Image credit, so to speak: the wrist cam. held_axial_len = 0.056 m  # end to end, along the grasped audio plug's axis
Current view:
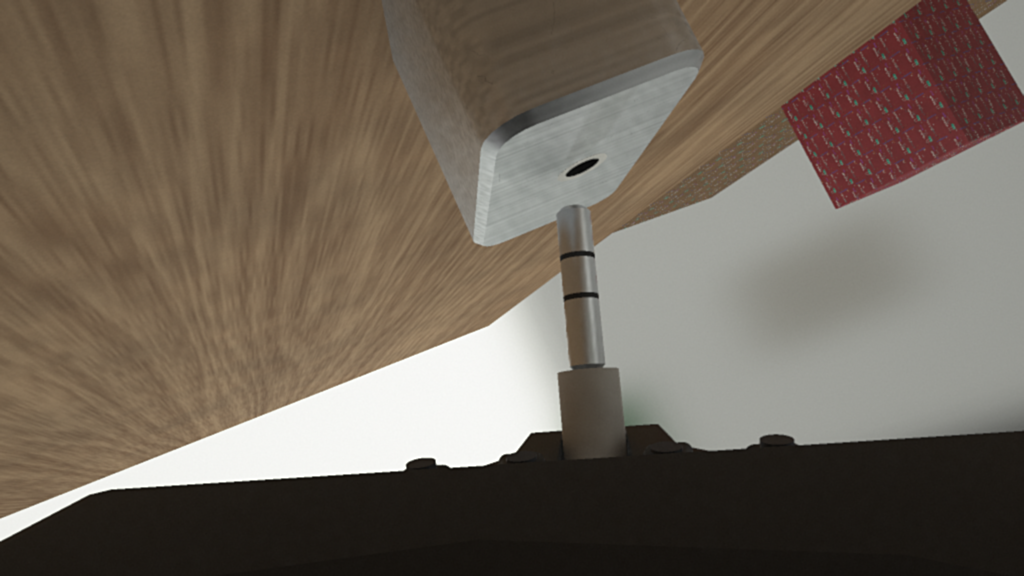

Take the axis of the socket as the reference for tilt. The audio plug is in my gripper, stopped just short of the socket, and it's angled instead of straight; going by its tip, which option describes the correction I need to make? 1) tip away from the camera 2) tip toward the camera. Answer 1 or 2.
2
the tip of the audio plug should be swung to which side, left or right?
left
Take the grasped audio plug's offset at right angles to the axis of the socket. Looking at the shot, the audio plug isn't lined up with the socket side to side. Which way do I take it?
Right
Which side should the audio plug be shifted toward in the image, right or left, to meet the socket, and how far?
Right, 5 mm
